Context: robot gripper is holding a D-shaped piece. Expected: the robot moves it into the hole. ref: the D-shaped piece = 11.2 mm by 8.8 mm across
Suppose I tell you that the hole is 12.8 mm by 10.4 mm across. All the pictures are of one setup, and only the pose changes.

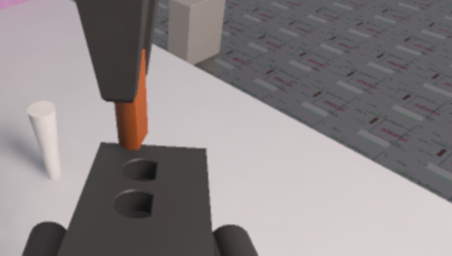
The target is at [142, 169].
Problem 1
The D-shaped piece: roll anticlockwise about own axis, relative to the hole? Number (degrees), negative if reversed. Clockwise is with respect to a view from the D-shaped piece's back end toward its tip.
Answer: -16

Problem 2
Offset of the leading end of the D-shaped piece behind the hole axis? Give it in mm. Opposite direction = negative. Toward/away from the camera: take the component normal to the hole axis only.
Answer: 14.7

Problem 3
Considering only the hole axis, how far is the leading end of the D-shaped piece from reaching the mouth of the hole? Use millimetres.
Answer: 2.4 mm

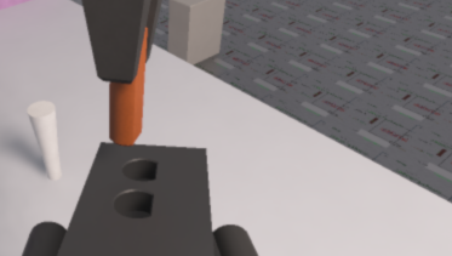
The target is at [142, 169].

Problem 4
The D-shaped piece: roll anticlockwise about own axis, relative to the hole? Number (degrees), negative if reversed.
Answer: -11

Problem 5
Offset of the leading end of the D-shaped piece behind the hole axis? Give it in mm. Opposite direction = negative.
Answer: 0.9

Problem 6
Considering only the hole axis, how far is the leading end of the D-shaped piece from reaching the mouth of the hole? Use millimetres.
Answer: 10.3 mm

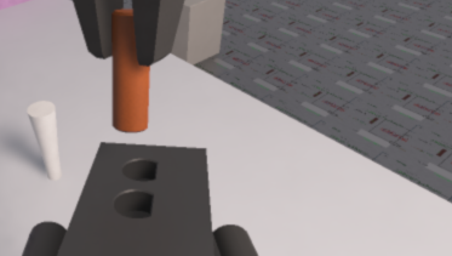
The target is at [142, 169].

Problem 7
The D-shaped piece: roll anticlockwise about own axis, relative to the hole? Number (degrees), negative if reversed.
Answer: 35

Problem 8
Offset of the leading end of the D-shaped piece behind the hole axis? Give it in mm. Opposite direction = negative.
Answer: 0.4

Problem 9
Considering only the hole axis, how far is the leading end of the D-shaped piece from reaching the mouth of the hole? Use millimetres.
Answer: 14.3 mm

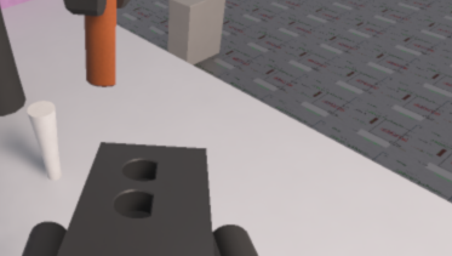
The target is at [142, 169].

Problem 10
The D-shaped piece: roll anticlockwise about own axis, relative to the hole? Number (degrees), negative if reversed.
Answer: 10

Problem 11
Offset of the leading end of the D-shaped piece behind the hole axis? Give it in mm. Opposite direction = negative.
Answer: 8.4

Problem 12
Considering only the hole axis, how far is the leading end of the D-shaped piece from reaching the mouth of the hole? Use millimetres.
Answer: 25.6 mm

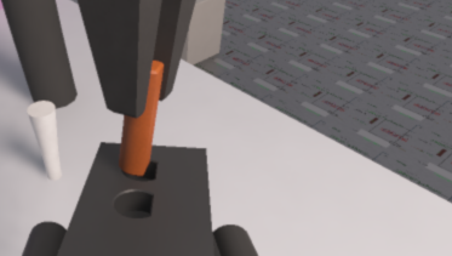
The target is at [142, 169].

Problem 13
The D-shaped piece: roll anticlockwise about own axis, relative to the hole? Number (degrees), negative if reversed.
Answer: -8

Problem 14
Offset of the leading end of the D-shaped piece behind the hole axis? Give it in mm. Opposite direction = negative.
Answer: 0.1

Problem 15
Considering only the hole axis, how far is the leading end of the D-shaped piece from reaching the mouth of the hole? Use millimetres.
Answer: 0.5 mm

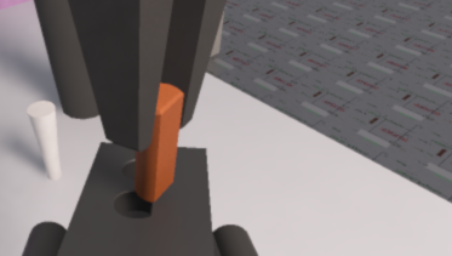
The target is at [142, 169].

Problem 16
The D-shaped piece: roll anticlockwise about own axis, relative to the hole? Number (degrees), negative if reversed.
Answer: -31

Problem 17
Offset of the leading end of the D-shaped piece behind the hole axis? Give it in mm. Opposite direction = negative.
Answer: -12.7

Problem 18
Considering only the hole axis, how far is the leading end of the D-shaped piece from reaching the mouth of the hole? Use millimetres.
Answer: 1.7 mm

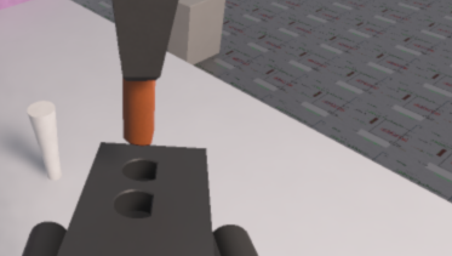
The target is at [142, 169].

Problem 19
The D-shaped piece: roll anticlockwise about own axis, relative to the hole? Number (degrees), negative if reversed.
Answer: -1

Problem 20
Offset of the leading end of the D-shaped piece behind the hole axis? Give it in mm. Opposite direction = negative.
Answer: -2.4

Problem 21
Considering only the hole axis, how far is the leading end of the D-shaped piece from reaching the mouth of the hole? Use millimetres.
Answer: 12.1 mm

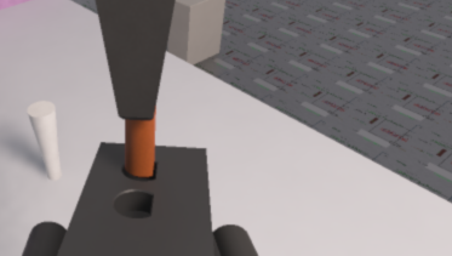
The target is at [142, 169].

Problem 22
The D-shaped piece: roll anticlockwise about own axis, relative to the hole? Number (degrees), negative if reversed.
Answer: 0

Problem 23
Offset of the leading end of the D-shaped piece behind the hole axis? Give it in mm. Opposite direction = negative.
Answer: 0.0

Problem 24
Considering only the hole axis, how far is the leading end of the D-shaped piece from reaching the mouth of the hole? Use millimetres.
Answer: 0.2 mm
